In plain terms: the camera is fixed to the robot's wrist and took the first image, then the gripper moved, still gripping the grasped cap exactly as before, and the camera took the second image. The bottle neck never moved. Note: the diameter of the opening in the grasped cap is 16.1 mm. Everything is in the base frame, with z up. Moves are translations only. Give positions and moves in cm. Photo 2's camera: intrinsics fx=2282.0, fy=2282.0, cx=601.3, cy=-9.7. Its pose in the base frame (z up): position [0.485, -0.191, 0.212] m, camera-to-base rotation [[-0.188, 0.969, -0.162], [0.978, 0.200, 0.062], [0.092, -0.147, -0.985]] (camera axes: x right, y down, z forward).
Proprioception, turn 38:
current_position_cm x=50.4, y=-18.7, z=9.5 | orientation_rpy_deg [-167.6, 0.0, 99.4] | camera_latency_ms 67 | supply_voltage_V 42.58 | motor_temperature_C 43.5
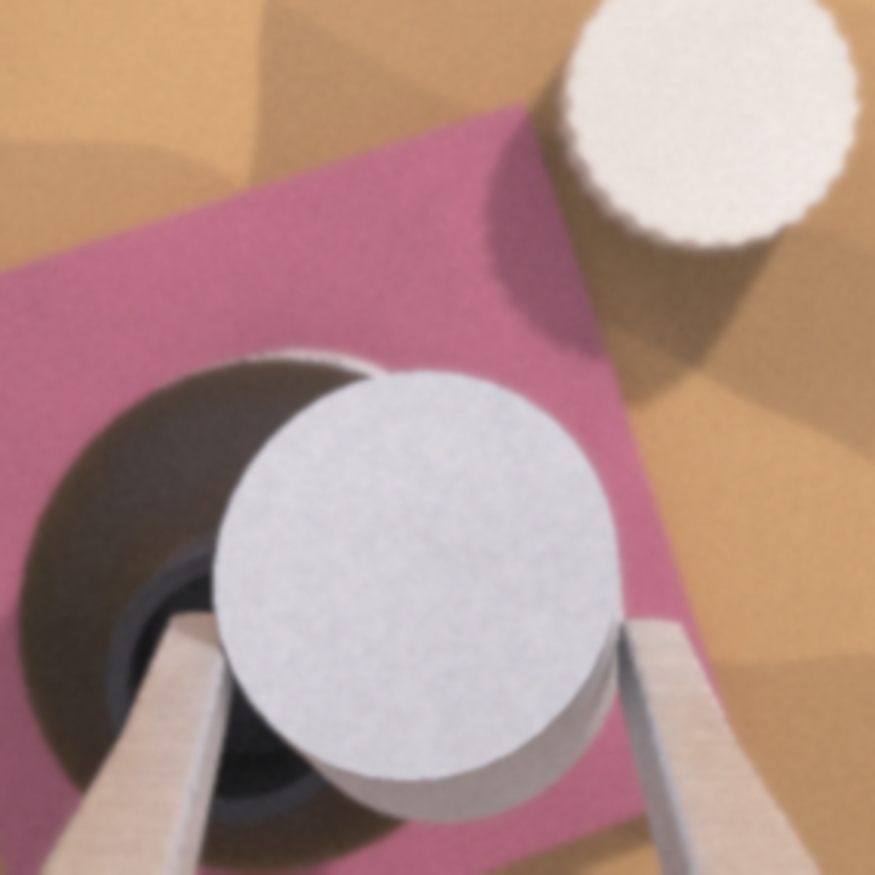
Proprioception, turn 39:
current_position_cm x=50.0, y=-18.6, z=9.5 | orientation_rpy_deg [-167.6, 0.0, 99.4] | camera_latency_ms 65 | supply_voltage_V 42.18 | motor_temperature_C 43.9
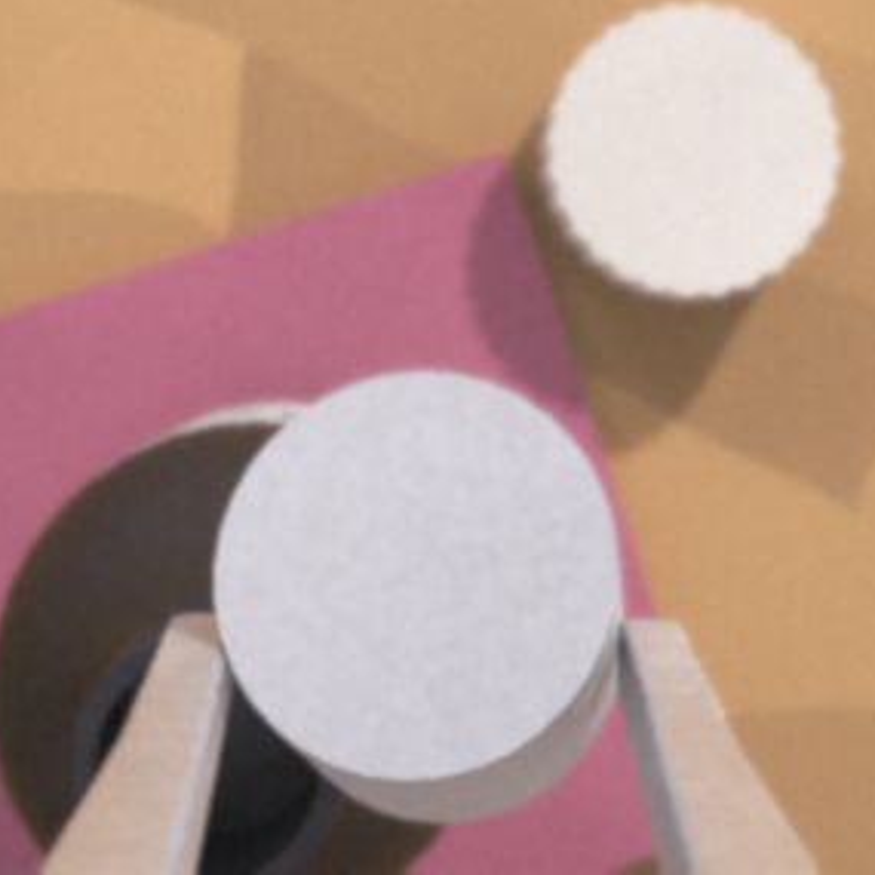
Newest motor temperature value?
43.9 C
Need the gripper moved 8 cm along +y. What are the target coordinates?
x=50.0, y=-10.6, z=9.5
